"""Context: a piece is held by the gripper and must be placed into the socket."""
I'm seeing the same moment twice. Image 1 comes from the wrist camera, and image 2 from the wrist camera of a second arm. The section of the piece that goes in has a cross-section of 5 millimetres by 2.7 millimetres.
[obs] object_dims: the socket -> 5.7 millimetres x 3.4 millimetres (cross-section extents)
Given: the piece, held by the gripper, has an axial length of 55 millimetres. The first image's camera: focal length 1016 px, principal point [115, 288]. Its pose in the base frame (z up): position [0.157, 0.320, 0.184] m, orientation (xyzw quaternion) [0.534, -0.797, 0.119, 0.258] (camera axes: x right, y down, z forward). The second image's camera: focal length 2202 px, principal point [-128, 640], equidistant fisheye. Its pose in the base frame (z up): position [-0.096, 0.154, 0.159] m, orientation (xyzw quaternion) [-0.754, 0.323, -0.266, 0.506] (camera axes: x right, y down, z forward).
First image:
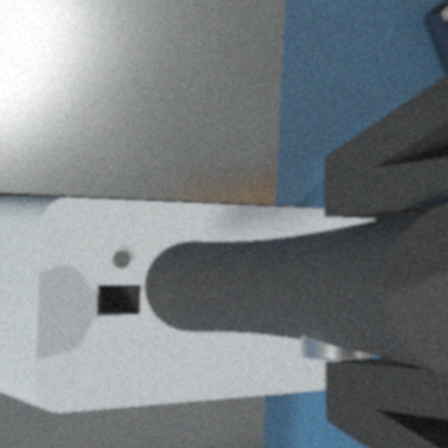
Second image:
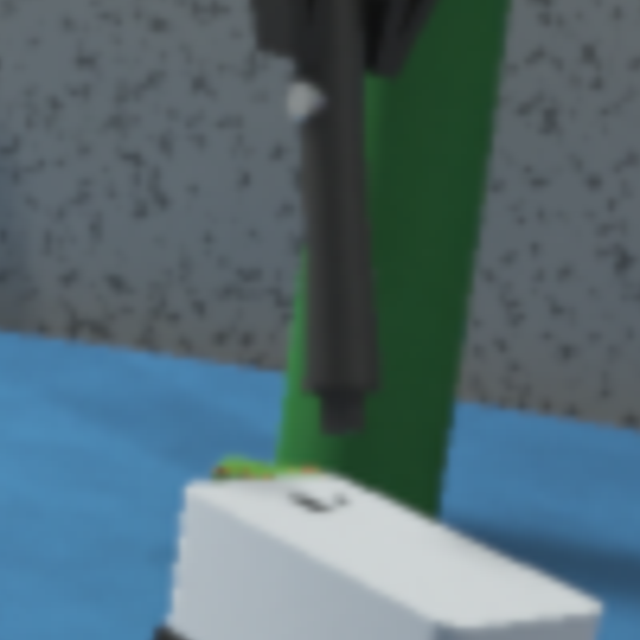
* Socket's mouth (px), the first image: [119, 299]
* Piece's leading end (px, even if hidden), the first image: [179, 286]
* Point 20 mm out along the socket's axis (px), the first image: [234, 320]
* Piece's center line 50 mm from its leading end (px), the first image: [424, 288]
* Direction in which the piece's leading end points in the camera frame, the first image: [-0.21, 0.00, 0.98]
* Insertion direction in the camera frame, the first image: [-0.54, -0.09, 0.84]
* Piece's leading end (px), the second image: [343, 432]
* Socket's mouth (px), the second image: [310, 504]
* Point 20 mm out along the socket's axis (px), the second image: [332, 336]
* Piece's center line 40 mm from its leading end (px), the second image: [330, 94]
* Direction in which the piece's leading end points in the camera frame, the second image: [0.01, 1.00, -0.01]
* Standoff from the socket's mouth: 9.0 mm
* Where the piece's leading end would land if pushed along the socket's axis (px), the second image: [333, 506]
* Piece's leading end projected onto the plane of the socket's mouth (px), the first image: [131, 279]
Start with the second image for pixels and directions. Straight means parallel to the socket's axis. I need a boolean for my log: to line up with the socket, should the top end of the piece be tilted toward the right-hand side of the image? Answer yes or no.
yes
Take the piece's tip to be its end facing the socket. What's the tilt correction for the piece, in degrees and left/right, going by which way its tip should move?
9° left
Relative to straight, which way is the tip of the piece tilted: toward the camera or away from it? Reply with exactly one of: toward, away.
toward
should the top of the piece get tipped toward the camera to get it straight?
yes
